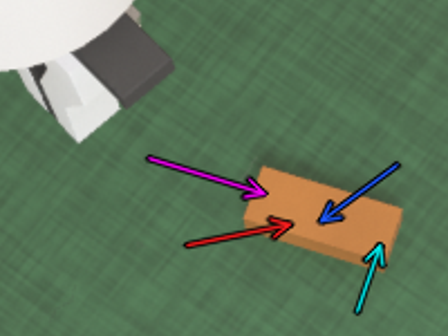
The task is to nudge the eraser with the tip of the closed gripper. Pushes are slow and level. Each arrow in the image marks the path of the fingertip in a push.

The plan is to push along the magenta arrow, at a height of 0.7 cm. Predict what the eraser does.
It slides along with almost no turn.
